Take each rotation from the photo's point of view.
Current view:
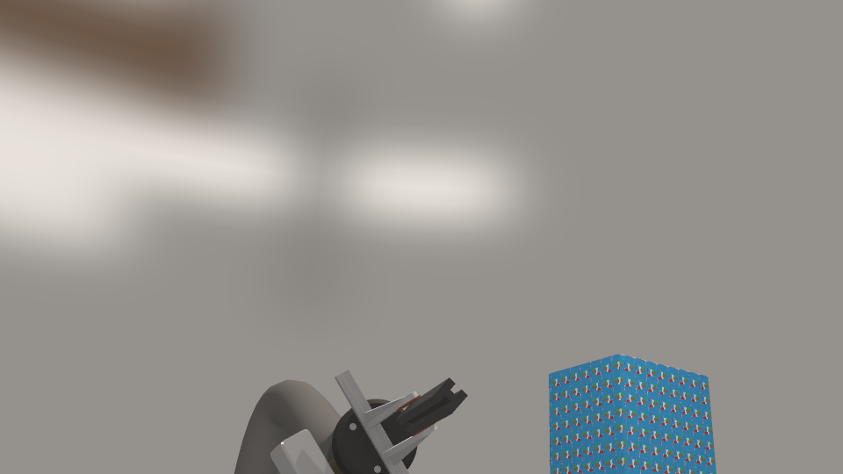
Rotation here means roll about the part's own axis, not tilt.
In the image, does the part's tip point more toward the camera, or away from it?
Toward

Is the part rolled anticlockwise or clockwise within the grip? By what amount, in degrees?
16 degrees anticlockwise

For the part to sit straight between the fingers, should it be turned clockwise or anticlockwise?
Clockwise
